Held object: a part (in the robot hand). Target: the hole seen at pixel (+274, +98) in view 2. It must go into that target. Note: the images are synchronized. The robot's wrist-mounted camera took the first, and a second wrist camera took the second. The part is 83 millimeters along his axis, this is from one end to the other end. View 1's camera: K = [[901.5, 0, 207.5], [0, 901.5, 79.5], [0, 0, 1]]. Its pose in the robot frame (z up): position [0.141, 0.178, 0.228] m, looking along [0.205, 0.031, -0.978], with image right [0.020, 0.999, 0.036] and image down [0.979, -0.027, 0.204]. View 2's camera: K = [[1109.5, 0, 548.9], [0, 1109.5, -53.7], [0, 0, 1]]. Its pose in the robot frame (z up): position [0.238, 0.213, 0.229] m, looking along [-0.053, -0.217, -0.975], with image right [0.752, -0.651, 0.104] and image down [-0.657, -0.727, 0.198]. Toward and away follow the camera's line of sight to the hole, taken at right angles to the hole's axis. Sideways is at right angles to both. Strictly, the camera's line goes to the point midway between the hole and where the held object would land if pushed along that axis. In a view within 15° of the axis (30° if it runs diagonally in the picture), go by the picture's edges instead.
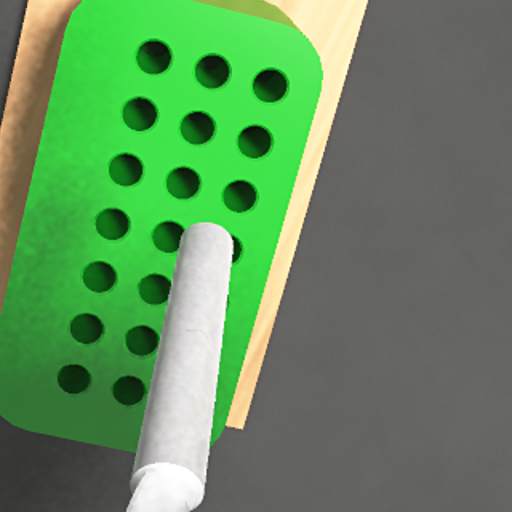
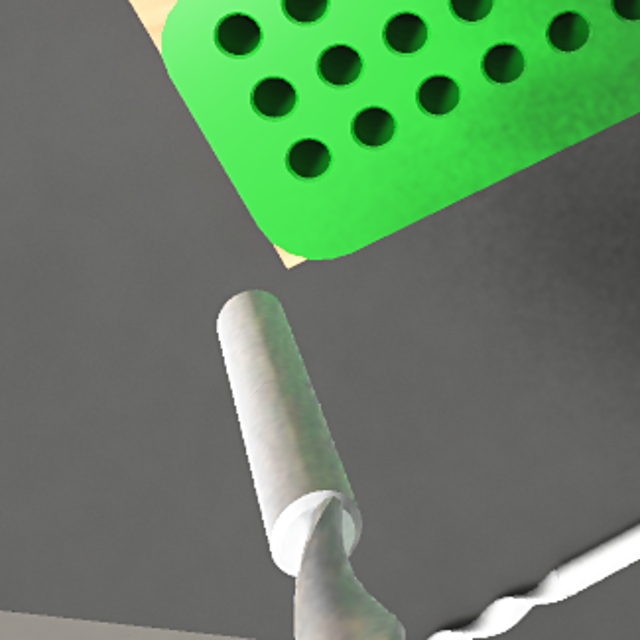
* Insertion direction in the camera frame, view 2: [-0.10, -0.20, 0.97]
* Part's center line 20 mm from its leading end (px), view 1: [188, 356]
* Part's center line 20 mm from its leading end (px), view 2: [280, 417]
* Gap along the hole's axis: 73.5 mm
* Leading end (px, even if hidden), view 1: [207, 240]
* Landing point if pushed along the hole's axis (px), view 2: [319, 88]
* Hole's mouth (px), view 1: [212, 72]
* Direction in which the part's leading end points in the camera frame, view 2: [-0.38, -0.12, 0.92]
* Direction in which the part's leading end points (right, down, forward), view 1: [0.10, -0.45, 0.89]
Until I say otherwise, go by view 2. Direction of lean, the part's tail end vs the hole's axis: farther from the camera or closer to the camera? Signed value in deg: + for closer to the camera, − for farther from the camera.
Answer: 9.5
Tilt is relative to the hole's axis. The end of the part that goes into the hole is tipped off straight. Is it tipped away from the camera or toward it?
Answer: away
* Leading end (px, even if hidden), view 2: [250, 318]
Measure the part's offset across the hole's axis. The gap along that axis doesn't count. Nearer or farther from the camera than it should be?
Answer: nearer
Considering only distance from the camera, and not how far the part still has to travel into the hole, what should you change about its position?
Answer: Move it farther from the camera
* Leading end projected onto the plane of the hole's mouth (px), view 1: [194, 105]
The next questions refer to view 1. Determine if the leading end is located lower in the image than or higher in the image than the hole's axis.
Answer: Lower
